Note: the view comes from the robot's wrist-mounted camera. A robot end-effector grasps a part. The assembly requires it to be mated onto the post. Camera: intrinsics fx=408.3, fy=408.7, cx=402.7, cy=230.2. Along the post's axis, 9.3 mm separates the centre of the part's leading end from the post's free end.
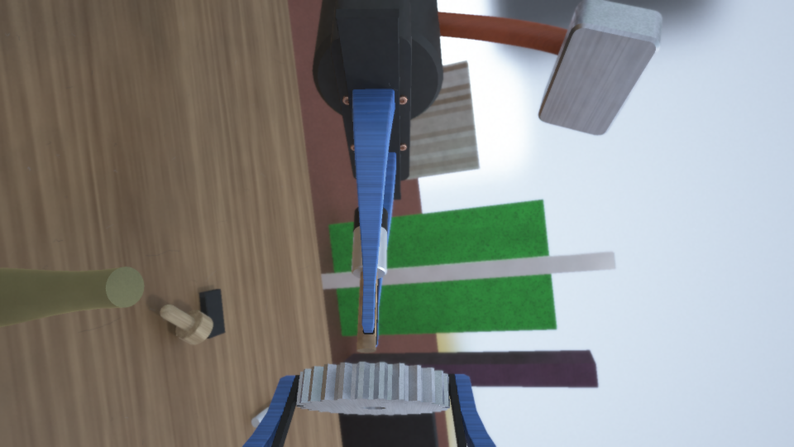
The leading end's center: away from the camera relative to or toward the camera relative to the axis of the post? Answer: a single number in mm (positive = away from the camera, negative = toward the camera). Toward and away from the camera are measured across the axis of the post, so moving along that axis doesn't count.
0.8
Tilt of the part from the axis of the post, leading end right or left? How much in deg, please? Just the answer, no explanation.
Right, 1°
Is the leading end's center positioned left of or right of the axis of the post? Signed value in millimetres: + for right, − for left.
3.6
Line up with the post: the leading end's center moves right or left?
Left
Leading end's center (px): [374, 376]
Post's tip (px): [366, 350]
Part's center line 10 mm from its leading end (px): [373, 406]
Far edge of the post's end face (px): [366, 352]
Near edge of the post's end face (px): [366, 348]
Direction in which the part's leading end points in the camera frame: [0.01, -0.87, 0.49]
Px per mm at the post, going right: 2.6
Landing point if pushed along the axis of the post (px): [375, 351]
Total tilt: 1°
